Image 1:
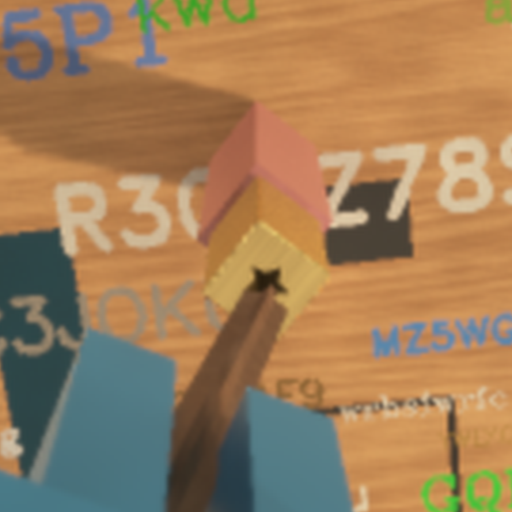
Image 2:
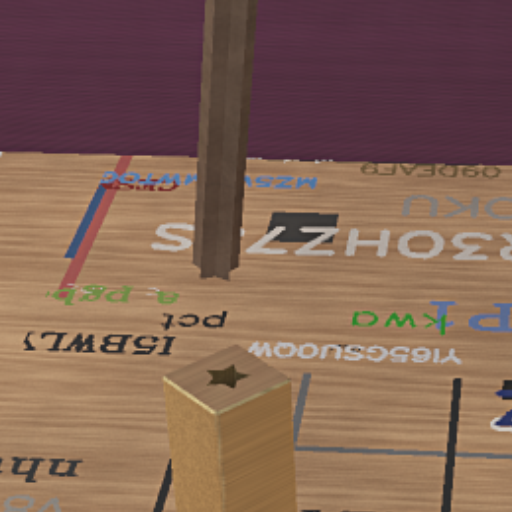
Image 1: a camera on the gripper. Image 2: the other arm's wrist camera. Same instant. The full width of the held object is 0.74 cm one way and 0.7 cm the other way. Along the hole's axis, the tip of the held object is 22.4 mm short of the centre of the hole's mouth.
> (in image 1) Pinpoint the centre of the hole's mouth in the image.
x=266, y=285

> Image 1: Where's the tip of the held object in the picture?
x=263, y=306

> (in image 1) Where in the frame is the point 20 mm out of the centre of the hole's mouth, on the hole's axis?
x=267, y=323

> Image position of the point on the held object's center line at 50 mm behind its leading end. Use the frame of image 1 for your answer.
x=206, y=423

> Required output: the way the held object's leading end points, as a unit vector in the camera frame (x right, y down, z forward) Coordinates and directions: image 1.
[0.16, -0.28, 0.95]

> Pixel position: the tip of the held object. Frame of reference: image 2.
x=215, y=269

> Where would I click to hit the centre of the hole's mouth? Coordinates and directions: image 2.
x=226, y=376

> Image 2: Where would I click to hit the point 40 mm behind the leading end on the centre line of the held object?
x=229, y=34

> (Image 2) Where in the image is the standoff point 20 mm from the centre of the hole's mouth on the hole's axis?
x=218, y=271

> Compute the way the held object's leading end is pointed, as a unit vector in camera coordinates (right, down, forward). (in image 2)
[-0.11, 0.75, 0.65]

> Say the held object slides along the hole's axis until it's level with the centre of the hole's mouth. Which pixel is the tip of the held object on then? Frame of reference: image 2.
x=224, y=388

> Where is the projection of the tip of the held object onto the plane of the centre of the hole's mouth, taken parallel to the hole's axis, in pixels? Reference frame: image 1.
x=262, y=264

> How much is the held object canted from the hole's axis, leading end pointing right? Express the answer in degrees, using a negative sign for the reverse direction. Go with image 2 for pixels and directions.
-7

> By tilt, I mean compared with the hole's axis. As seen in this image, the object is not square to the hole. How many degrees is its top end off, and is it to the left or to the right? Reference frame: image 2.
7 degrees, to the right

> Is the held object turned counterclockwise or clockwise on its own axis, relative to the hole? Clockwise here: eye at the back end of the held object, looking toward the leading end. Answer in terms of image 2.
counterclockwise

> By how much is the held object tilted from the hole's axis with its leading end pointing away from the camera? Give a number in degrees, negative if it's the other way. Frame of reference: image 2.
5

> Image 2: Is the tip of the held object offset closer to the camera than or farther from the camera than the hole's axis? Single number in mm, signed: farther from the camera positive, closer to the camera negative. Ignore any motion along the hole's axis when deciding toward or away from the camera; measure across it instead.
-4

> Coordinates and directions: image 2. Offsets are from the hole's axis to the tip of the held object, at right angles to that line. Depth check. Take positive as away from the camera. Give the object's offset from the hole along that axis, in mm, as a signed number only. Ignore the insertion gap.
-4
